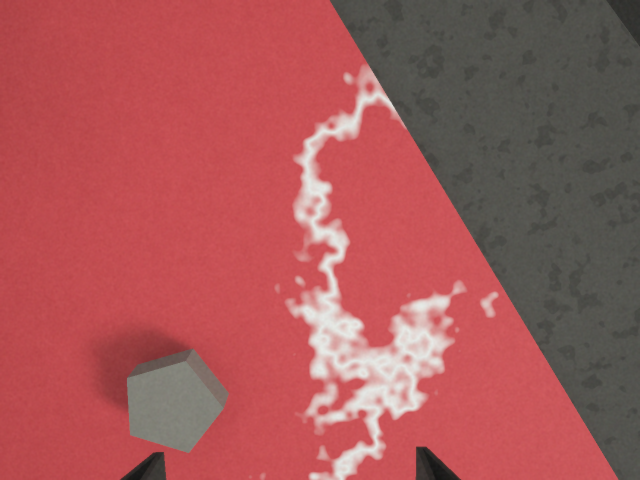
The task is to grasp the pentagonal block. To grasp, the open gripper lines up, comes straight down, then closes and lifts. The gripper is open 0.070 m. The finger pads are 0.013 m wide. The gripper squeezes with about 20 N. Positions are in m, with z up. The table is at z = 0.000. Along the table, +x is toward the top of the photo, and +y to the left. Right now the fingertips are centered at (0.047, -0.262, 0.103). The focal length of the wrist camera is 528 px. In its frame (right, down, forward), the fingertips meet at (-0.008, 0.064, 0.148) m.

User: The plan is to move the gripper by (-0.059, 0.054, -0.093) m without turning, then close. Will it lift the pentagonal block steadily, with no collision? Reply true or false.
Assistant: false

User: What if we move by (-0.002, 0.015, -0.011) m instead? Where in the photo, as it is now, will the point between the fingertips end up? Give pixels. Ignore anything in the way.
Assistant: (243, 453)

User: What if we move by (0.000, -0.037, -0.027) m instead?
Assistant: (406, 418)

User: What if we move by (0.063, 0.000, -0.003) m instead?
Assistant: (288, 248)

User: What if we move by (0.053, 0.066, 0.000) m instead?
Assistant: (34, 288)

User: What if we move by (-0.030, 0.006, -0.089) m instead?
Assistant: (289, 407)

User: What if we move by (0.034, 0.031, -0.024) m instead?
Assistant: (194, 325)
